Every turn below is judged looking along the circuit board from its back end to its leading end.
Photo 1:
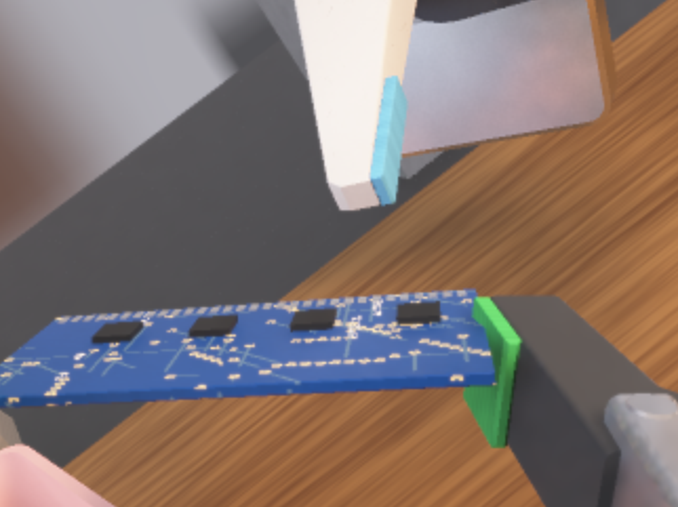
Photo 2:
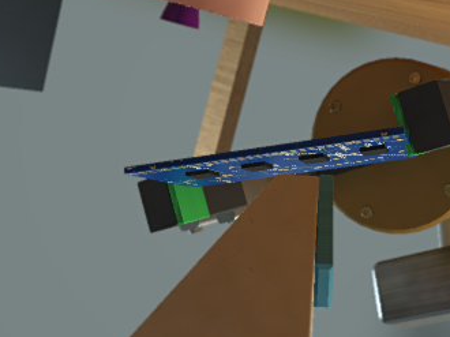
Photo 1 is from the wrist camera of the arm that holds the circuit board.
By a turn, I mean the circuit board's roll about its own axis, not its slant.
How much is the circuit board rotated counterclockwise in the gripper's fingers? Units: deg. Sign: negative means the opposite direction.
7.2
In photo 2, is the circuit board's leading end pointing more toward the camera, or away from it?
Toward
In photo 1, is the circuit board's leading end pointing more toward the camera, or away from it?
Away
